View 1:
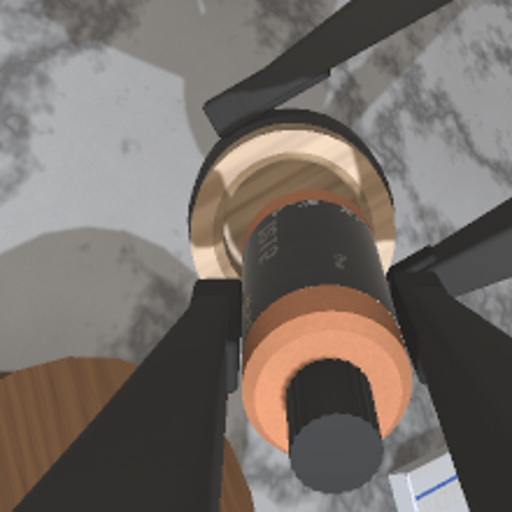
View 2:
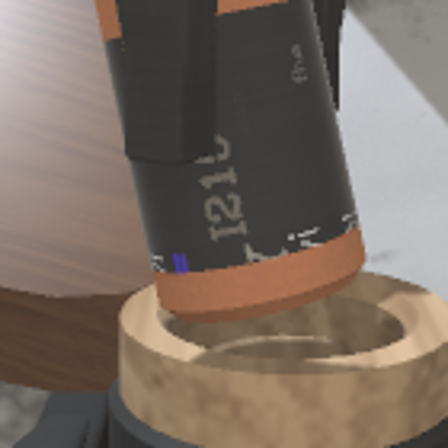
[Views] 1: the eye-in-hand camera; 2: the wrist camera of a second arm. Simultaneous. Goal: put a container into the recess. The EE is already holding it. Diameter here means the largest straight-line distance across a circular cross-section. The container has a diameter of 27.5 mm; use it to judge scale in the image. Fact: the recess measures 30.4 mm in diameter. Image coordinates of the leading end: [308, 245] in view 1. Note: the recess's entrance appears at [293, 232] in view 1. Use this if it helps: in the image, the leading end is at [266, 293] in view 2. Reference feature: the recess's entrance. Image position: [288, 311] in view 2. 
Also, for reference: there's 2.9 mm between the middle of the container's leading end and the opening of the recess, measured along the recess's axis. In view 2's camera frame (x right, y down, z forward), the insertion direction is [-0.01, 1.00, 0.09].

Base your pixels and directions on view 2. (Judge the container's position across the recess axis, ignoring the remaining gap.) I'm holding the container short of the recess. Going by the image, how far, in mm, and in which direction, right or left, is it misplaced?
2.9 mm, left
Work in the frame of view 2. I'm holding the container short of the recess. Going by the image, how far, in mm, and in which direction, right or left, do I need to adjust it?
2.9 mm, right
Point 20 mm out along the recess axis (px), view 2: [289, 160]
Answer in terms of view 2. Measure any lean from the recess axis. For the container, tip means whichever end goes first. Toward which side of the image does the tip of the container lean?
Right
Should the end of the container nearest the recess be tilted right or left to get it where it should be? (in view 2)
left
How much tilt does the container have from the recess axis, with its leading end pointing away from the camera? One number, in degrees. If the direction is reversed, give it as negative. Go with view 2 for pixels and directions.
-5
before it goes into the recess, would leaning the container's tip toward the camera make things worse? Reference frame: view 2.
yes
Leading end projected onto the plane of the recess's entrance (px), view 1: [307, 240]
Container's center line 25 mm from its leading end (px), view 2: [225, 104]
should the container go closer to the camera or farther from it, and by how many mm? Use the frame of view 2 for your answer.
farther from the camera, 1.9 mm
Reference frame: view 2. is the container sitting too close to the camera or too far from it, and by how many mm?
too close to the camera, 1.9 mm
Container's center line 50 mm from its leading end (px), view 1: [331, 417]
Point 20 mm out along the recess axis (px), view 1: [297, 262]
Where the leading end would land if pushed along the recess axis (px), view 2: [265, 315]
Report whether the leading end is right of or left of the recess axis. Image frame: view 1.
Right
